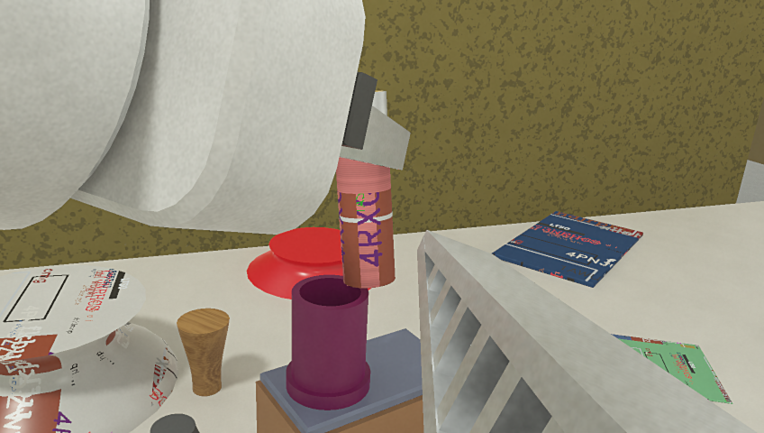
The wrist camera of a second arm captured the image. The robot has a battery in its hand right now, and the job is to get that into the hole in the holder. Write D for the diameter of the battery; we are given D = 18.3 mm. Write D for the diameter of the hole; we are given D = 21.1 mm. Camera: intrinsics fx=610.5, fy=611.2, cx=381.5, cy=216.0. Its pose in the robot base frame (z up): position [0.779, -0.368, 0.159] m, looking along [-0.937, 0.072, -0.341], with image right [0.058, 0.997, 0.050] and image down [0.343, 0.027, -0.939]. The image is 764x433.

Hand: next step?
Swing the battery's tail end 5 degrees to the right and 8 degrees toward the viewer, pivoting on its tip. Shift the battery 13 mm to the left and 6 mm toward the viewer. Then push it straight in.
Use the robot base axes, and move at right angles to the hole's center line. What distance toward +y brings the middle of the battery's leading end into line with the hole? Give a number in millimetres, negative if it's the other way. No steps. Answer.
-14
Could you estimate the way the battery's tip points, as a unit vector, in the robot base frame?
[0.14, 0.09, -0.99]
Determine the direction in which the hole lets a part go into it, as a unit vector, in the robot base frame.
[0.00, 0.00, -1.00]
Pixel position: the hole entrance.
(330, 291)
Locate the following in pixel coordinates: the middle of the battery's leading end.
(369, 280)
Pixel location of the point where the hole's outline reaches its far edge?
(331, 277)
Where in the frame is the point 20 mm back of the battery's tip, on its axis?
(366, 225)
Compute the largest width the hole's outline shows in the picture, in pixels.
62
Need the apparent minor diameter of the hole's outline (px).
28
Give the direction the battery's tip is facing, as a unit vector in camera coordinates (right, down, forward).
[0.05, 0.98, 0.21]
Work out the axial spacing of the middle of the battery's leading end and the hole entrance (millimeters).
2
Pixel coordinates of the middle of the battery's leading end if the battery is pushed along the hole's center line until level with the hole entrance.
(369, 284)
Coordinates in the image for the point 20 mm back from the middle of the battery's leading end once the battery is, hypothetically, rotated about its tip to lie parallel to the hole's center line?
(372, 227)
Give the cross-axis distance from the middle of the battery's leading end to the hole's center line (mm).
15
